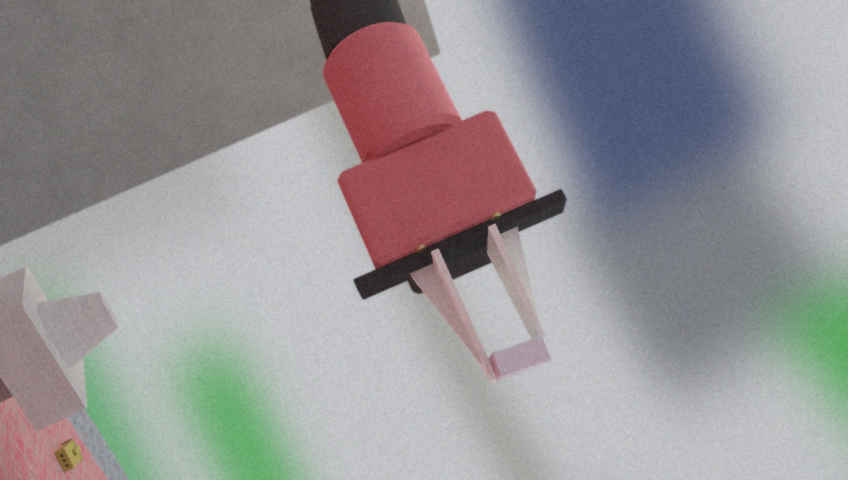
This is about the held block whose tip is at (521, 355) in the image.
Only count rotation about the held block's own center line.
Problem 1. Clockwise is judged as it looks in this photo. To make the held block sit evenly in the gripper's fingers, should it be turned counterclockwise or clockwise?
Counterclockwise
